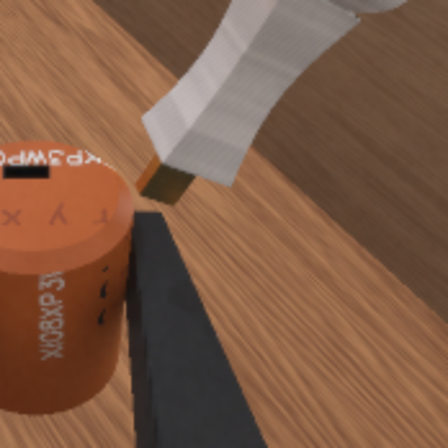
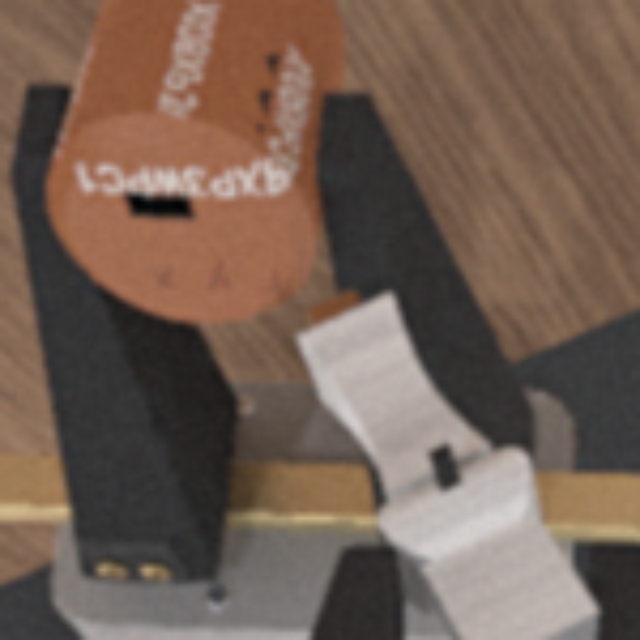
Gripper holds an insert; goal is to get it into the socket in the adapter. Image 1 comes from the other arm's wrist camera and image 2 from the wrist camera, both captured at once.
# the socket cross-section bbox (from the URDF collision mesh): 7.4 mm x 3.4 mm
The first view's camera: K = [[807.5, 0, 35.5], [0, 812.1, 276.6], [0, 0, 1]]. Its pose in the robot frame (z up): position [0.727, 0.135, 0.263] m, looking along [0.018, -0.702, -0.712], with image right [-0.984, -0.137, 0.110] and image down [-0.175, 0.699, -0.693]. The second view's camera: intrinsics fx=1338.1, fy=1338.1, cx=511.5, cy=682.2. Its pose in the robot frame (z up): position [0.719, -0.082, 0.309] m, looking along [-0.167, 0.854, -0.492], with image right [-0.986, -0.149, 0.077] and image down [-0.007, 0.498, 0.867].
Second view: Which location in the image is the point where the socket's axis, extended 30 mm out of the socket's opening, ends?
[110, 402]
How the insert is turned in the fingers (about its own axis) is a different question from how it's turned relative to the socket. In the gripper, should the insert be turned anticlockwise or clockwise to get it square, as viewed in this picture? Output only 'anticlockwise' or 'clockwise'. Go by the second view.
clockwise
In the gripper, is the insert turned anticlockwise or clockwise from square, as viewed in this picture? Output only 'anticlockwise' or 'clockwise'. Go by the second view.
anticlockwise
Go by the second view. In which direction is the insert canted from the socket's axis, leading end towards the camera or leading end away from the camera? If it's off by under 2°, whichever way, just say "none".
away
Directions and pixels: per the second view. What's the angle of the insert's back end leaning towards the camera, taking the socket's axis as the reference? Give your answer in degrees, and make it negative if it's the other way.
+15
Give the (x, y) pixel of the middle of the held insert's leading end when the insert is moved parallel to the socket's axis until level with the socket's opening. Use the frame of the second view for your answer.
[335, 283]
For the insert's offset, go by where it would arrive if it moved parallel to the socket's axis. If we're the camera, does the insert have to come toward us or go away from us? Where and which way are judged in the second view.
toward us
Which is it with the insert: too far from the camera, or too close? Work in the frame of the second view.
Too far from the camera, 4.8 mm.
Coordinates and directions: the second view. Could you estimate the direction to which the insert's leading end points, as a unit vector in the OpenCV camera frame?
[-0.42, -0.74, 0.52]
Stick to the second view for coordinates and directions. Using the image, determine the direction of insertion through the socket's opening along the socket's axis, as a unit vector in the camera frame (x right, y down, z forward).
[0.04, -0.87, 0.49]
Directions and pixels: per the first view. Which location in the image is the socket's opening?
[26, 171]
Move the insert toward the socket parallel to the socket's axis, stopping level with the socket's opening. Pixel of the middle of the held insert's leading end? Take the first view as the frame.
[151, 215]
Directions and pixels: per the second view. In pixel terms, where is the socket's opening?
[160, 206]
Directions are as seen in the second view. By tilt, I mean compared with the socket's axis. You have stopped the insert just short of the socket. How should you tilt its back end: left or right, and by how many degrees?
Left, 24°
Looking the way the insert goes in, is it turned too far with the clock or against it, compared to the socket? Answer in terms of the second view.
Against it
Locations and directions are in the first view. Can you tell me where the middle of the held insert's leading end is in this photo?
[154, 196]
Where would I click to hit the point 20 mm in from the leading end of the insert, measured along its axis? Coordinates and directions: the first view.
[232, 86]
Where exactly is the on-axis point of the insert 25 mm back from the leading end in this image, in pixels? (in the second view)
[410, 437]
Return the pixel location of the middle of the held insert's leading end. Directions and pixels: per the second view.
[331, 307]
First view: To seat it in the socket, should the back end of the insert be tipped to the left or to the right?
left
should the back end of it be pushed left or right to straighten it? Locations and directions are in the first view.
left
